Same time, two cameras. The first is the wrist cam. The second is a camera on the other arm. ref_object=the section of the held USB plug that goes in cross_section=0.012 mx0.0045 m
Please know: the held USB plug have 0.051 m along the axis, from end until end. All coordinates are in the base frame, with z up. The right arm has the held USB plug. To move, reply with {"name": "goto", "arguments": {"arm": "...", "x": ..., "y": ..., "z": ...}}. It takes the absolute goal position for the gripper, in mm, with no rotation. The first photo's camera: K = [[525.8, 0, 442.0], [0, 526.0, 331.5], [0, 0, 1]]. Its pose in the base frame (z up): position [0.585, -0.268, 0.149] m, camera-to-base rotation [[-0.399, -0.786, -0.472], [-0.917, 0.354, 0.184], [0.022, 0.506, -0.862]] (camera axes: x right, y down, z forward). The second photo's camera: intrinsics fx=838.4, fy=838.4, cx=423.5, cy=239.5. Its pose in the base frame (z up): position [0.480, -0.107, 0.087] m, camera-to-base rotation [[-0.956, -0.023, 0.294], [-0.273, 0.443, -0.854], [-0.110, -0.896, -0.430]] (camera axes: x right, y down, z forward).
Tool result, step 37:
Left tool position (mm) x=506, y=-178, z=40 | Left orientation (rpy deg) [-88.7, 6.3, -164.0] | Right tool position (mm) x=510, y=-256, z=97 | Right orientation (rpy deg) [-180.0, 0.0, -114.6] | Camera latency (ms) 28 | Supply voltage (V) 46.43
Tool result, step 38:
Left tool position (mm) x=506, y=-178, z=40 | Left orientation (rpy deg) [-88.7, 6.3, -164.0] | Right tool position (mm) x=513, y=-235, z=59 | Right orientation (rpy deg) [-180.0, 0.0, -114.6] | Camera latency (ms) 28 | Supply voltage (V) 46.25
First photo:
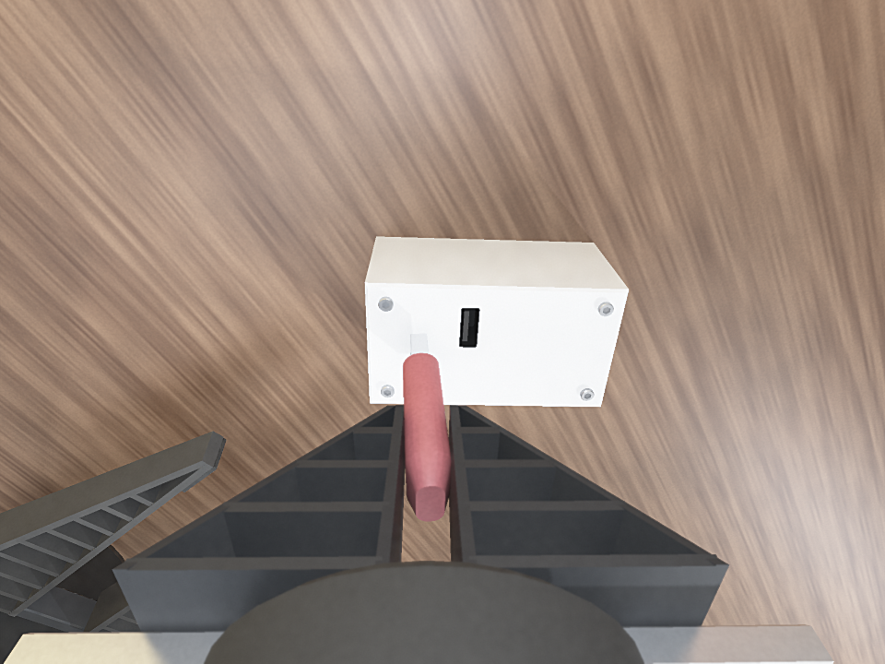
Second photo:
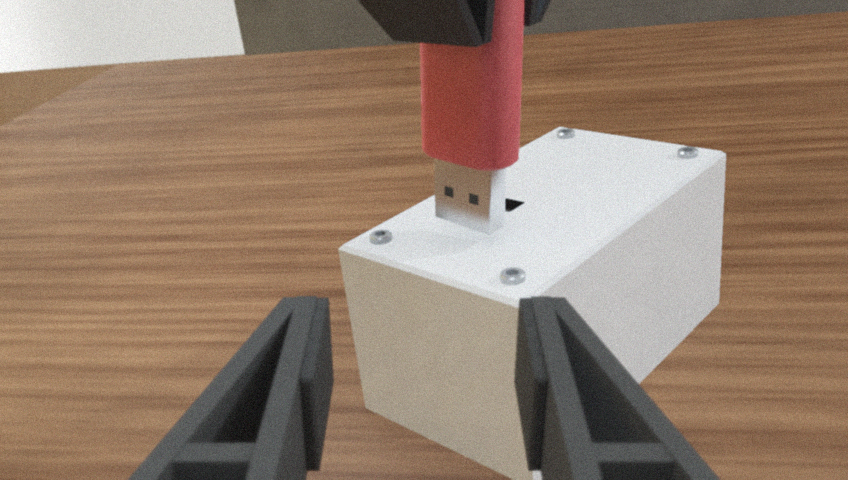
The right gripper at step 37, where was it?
x=510, y=-256, z=97
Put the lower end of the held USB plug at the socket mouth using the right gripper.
{"name": "goto", "arguments": {"arm": "right", "x": 513, "y": -250, "z": 56}}
